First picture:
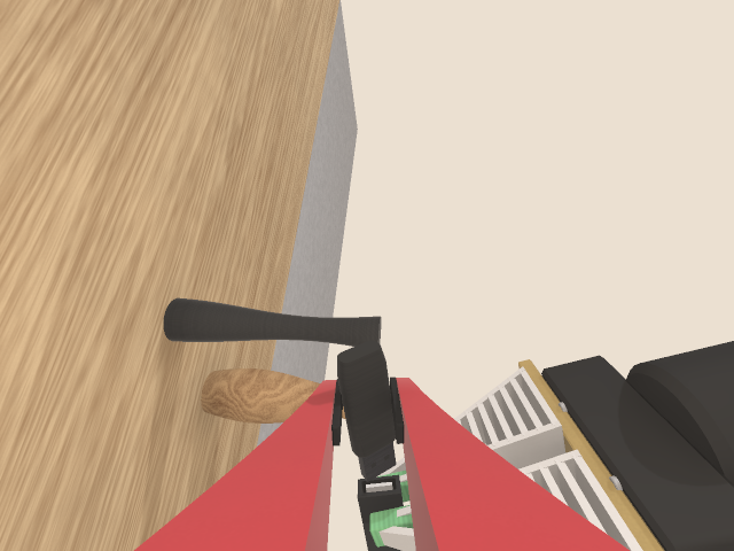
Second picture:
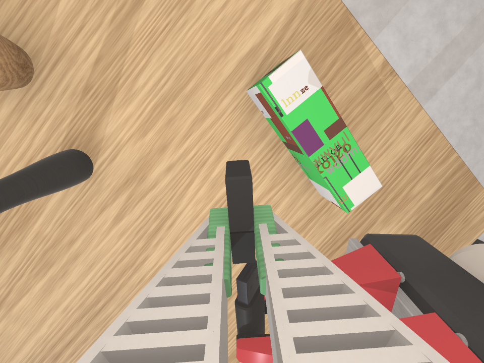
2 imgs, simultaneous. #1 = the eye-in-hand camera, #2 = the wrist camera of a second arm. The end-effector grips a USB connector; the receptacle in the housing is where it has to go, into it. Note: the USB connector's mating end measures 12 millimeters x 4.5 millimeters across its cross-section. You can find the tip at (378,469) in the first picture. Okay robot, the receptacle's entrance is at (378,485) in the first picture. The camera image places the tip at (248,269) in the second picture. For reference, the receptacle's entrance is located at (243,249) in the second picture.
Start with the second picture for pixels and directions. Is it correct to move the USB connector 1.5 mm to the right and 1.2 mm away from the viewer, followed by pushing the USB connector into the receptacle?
No. That move goes the wrong way. Turn the USB connector 30° clockwise, as seen from its back end. Shift the USB connector 1.5 mm to the left and 1.2 mm away from the viewer. Then push it straight in.

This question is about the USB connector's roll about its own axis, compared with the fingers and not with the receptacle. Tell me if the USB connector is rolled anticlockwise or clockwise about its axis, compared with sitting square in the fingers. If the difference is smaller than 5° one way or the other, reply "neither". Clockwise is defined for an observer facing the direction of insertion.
Anticlockwise
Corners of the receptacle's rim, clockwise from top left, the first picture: (361,481), (395,477), (396,489), (361,493)
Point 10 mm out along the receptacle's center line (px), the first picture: (375,464)
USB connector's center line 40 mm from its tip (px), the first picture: (362,373)
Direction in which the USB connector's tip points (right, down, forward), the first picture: [0.14, 0.92, 0.36]
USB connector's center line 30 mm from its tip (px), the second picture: (251,321)
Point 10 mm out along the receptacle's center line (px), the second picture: (244,269)
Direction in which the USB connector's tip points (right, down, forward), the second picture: [-0.05, -0.91, -0.41]
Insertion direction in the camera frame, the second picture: [-0.05, -0.91, -0.41]
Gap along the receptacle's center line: 9.1 mm
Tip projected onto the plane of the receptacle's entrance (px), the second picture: (247,251)
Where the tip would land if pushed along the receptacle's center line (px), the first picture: (382,488)

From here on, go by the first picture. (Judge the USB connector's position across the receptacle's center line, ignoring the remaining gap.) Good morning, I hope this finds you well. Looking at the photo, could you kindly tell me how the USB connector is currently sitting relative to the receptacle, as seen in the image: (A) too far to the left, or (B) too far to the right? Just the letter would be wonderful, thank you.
B

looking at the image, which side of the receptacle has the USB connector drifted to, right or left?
right
